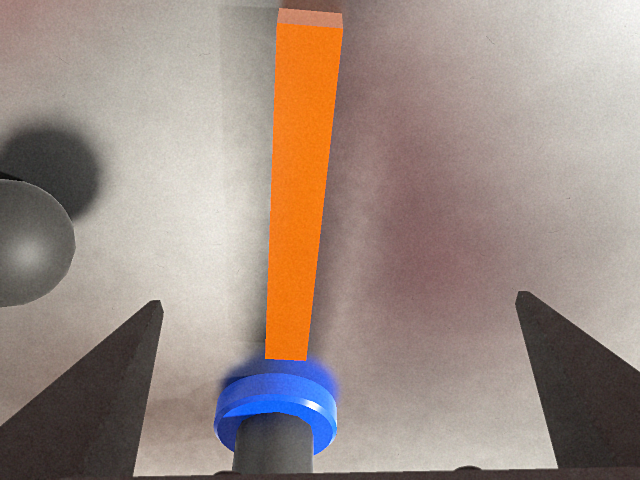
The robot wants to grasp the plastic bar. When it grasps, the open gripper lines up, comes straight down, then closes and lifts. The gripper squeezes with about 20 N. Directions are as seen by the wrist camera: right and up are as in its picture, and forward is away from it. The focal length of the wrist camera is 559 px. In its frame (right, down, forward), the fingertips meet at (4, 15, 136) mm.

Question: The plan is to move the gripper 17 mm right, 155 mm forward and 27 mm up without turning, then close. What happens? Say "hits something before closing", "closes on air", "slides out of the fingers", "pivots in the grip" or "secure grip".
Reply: hits something before closing

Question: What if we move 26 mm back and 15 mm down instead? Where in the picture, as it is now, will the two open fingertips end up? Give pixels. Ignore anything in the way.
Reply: (125, 395) and (562, 386)

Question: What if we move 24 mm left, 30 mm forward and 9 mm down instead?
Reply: (110, 324) and (400, 317)

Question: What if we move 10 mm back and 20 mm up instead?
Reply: (150, 222) and (534, 211)

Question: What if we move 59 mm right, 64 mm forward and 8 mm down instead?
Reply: (377, 307) and (618, 302)

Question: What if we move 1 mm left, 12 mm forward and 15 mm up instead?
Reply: (171, 245) and (497, 236)

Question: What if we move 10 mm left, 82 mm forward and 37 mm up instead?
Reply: (196, 187) and (417, 180)

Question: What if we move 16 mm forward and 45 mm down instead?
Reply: (178, 462) and (496, 456)
